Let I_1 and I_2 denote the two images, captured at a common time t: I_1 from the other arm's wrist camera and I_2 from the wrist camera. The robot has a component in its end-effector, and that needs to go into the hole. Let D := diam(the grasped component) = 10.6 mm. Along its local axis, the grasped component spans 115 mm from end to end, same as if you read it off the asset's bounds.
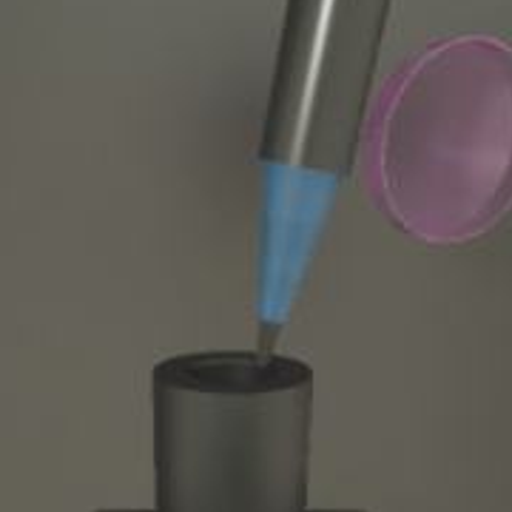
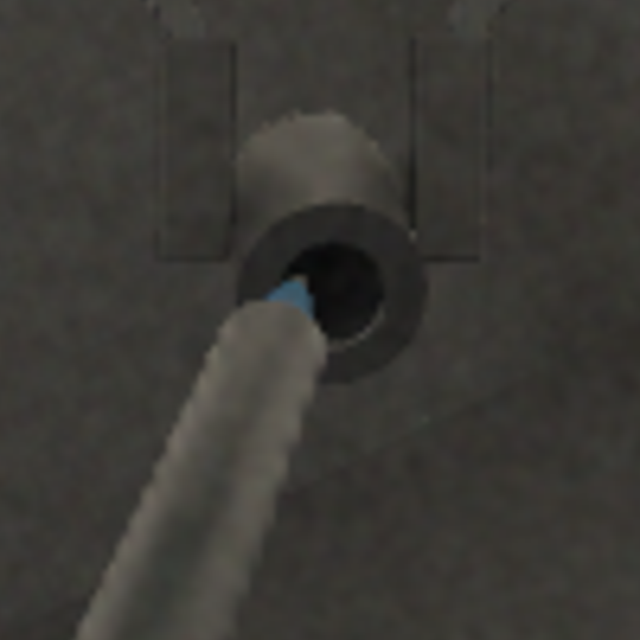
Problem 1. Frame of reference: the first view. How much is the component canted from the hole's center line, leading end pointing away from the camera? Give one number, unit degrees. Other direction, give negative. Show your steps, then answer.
If it were straight, the component would be seen about 75° from end-on
It's seen about 77° from end-on
Its rear end leans 77 - 75 = 2° away from the camera, so its leading end points toward the camera
Answer: -2

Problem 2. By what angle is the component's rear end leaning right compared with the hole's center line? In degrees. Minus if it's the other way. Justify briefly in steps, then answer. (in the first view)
Leading end at (261, 365)
30 mm back along its center line: (317, 101)
If it were straight, that would be at (269, 96)
The difference has a component of 48.4 px right
At about 9.19 px/mm, that's 48.4 / 9.19 = 5.3 mm
Its rear end leans asin(5.3 / 30) = 10° that way, so its leading end points left
Answer: 10

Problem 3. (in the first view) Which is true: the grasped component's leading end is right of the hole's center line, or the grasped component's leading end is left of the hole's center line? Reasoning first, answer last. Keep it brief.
Leading end at (261, 365), hole at (232, 370)
Gap along the axis ≈ 1.2 mm
Pushed straight in, it lands at (261, 375)
Its miss has a component of 28.9 px right
Scale that way ≈ 8.04 px/mm
Offset = 28.9 / 8.04 = 3.6 mm
Answer: right
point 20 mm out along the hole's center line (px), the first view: (235, 203)
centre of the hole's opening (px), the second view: (331, 295)
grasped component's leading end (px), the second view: (300, 278)
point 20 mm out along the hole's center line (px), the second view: (345, 359)
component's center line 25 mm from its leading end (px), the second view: (268, 359)
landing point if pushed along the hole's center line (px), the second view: (299, 274)
